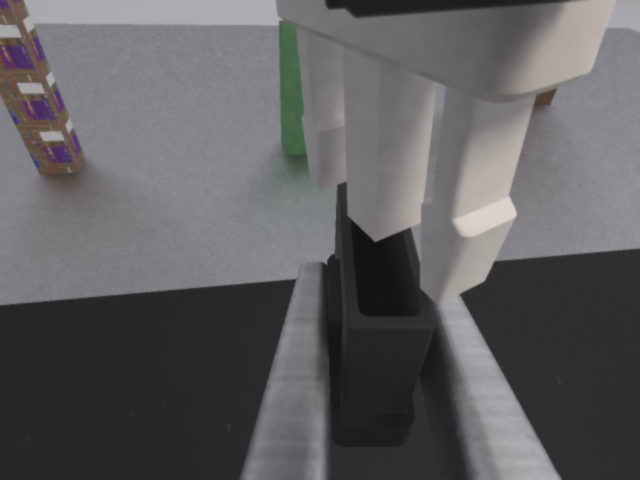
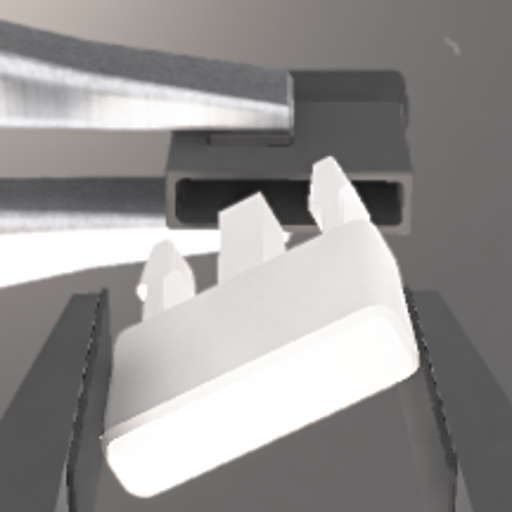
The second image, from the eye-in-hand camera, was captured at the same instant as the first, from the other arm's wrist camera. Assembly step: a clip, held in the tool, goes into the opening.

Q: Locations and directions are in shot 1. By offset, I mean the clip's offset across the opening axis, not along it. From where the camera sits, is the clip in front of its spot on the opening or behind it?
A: in front
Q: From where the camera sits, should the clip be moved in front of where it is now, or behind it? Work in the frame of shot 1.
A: behind
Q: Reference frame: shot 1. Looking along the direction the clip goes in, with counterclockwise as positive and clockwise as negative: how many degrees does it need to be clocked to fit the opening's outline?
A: -28°
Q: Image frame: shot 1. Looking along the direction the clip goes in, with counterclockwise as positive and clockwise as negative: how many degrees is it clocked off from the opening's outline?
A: 28°
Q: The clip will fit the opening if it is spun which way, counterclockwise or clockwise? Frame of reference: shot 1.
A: clockwise
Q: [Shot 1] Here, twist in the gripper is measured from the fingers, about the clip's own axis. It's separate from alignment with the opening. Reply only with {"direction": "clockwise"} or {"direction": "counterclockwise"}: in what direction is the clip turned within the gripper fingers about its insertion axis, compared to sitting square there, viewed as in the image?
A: {"direction": "counterclockwise"}
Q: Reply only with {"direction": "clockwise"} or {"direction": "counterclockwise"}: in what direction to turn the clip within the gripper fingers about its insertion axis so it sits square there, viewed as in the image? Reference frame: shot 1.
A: {"direction": "clockwise"}
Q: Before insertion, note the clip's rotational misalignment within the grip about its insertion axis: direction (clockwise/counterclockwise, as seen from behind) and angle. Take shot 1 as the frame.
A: Counterclockwise, 28°
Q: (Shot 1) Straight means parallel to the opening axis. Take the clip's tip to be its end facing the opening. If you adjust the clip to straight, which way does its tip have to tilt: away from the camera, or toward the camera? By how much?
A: Away from the camera, 2 degrees
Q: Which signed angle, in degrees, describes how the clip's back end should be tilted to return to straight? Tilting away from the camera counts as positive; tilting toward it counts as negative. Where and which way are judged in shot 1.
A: -2°
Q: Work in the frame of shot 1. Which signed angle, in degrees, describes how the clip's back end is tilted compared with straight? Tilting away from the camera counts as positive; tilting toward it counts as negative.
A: +2°
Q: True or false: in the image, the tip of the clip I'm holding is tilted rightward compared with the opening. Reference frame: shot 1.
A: True
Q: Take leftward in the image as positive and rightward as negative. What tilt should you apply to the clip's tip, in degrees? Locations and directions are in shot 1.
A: 4°
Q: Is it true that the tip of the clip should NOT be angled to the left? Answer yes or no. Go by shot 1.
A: no
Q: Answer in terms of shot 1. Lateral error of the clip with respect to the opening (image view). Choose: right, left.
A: Right
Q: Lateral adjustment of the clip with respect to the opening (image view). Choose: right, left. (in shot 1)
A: Left
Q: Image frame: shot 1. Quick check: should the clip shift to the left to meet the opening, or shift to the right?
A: It should shift to the left.
